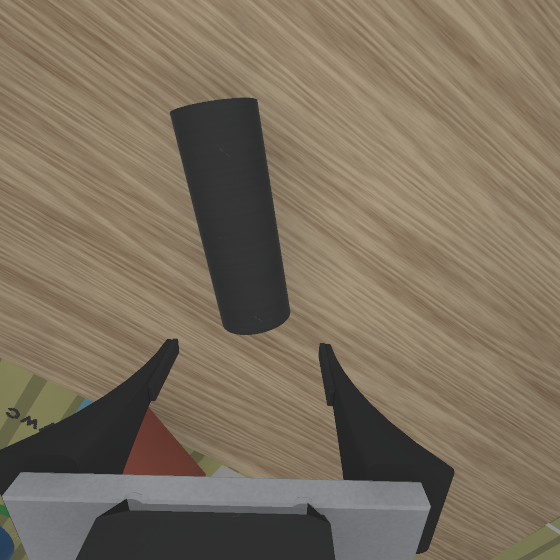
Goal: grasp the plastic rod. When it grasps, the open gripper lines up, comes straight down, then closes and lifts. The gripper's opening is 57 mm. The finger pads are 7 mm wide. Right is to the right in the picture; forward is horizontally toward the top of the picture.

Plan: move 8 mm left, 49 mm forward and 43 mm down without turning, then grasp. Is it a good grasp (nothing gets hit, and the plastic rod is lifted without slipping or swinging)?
Yes
